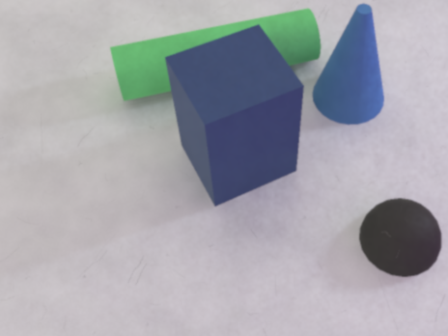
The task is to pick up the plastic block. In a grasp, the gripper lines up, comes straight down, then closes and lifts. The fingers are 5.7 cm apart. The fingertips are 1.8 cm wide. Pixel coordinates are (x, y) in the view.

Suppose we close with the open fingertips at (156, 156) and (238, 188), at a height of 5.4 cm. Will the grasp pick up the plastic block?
No
